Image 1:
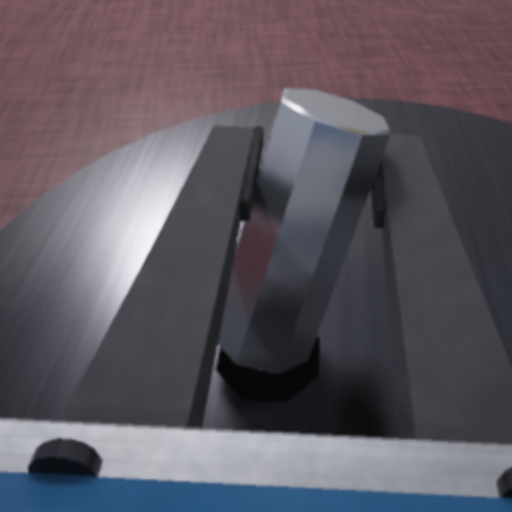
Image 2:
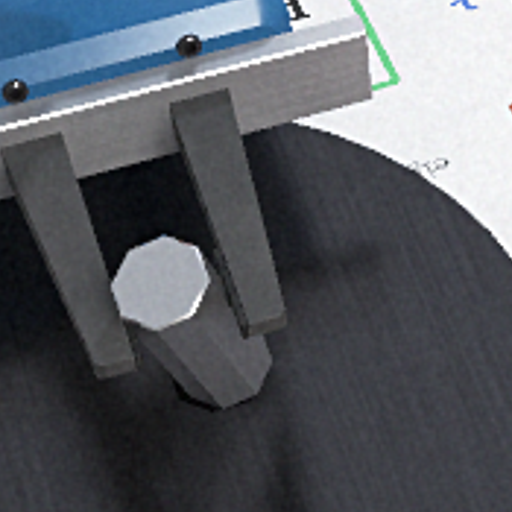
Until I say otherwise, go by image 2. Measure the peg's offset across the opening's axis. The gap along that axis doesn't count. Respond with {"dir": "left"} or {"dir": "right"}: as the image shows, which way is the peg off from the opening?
{"dir": "right"}
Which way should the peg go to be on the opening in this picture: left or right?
left
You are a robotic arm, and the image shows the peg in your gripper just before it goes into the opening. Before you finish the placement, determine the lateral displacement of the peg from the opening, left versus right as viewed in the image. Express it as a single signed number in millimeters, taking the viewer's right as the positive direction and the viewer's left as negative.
+1.7 mm
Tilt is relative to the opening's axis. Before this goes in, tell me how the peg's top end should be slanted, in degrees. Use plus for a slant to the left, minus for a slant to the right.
-12°
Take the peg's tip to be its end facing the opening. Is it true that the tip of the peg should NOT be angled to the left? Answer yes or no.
no
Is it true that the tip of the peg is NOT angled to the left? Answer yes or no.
yes
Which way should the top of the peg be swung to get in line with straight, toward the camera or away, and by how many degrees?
Away from the camera, 18°
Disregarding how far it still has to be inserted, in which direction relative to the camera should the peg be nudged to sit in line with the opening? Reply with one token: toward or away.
away
